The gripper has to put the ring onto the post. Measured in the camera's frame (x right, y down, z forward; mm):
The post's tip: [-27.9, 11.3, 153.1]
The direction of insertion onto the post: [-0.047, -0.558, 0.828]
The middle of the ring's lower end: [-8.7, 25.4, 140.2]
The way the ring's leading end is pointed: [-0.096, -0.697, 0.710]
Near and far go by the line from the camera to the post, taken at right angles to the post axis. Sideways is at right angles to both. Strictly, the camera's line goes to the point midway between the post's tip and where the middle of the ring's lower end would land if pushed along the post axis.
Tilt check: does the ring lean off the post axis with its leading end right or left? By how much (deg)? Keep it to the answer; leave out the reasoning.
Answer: left, 4 degrees
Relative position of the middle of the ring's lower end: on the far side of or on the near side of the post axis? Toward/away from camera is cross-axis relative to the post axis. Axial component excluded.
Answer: far side
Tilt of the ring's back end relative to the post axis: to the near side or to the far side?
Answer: far side
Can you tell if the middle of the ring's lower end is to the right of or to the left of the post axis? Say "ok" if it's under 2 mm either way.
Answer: right
